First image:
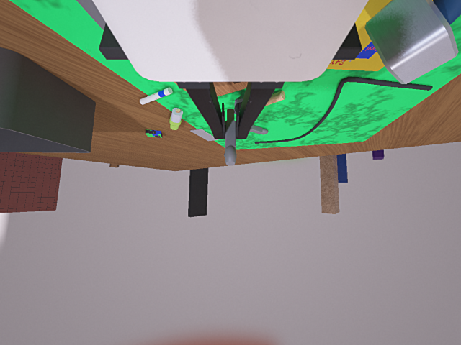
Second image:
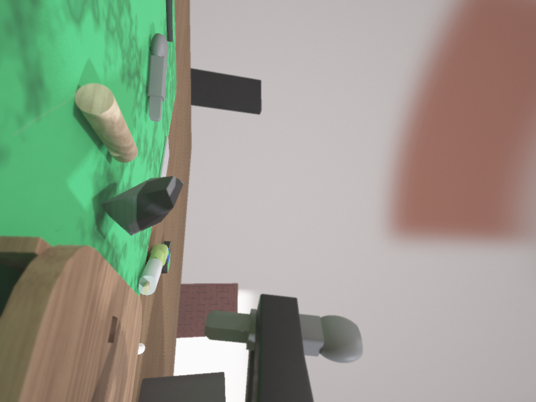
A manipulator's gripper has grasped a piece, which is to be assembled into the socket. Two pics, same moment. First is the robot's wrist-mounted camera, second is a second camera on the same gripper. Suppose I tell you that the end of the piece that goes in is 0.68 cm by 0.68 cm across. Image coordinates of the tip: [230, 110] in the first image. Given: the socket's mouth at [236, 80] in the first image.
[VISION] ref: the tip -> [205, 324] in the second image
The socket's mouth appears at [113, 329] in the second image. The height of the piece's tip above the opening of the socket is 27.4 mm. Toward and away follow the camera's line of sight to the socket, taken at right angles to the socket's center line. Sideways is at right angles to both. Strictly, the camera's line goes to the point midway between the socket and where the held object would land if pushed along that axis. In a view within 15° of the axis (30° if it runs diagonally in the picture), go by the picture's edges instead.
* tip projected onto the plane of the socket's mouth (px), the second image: [117, 328]

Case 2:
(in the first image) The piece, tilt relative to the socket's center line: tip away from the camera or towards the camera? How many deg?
away, 10°

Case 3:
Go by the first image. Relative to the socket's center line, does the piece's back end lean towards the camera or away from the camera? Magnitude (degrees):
towards, 10°

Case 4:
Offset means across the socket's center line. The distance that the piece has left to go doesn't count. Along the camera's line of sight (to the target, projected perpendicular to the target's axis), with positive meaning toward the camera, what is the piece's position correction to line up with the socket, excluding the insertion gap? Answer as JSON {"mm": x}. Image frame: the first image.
{"mm": 4}

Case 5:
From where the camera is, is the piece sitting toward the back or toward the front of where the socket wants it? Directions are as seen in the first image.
back

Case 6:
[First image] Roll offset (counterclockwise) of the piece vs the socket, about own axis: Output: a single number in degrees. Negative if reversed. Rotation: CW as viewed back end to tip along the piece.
-31
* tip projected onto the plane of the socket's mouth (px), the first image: [231, 83]
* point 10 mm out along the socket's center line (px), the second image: [148, 328]

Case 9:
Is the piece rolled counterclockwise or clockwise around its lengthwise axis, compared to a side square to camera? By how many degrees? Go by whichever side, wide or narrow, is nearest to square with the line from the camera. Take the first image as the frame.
Hard to tell from this view: probably between 48° clockwise and 5° counterclockwise. A closer look or another angle would help.

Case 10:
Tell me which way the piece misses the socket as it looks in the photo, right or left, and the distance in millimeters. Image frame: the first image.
Left, 5 millimeters

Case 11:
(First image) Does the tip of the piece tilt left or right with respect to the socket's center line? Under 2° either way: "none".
none
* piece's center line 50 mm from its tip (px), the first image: [230, 159]

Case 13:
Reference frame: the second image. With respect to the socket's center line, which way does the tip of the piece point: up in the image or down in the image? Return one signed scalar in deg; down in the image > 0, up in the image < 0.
-8

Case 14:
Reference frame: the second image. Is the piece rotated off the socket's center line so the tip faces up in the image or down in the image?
up

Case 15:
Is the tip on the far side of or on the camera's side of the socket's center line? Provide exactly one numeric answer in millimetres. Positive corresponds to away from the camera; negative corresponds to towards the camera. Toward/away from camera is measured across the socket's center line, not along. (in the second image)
6

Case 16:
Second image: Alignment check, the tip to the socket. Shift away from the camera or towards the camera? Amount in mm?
towards, 6 mm
